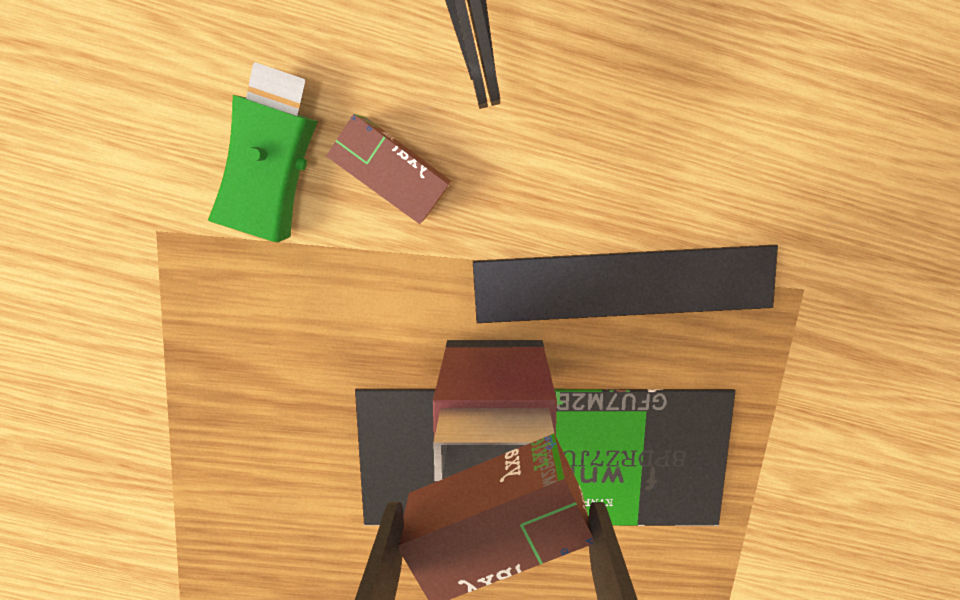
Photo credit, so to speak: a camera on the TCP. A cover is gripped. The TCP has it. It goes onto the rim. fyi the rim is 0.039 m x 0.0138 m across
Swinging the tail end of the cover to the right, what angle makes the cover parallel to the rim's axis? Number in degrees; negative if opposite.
-0.3

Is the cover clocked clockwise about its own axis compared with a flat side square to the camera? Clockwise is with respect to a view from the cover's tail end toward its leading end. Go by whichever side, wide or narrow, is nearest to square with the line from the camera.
no

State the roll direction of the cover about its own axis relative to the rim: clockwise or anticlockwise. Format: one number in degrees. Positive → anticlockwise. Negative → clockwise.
24.6

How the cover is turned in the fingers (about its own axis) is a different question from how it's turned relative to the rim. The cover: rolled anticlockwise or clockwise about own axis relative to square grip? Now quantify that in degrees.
anticlockwise, 24.6°

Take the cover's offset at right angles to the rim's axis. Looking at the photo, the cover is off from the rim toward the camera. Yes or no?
Yes

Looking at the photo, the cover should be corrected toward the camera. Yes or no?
No
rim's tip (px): [494, 461]
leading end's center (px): [495, 490]
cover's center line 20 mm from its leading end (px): [495, 538]
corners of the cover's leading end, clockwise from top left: [409, 492], [554, 432], [581, 489], [439, 546]
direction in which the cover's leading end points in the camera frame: [-0.01, -0.26, 0.97]
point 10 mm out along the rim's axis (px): [494, 479]

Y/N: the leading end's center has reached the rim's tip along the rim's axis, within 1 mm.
no
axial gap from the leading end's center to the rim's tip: 19 mm
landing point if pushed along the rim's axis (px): [495, 455]
